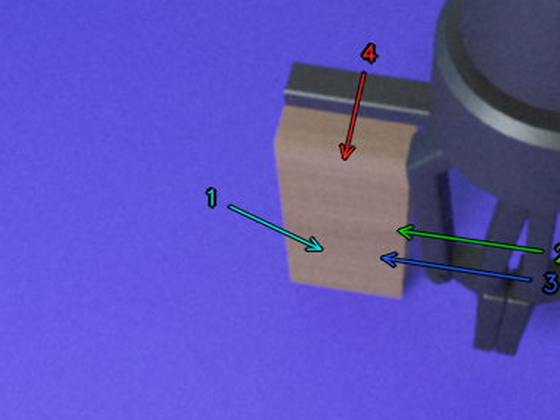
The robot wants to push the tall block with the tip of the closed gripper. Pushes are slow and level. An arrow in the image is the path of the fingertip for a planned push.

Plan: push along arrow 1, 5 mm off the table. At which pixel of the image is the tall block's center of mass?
(348, 207)

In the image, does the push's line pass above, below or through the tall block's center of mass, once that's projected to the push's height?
Through it

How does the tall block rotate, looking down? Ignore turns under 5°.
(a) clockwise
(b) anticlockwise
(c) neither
c
